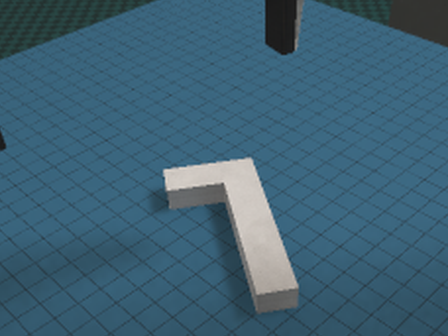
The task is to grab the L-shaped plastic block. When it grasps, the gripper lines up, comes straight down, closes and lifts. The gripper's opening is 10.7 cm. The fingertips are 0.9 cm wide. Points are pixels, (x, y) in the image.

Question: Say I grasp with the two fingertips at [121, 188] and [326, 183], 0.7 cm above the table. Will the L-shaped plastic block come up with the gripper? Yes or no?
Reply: Yes
